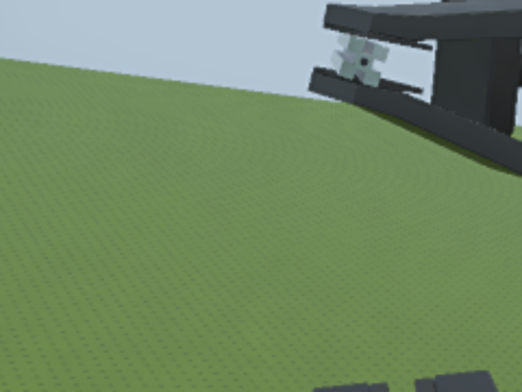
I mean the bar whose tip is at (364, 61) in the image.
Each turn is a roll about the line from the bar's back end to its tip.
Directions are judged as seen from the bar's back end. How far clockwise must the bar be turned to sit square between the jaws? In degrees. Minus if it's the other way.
6

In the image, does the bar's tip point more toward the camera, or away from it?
toward
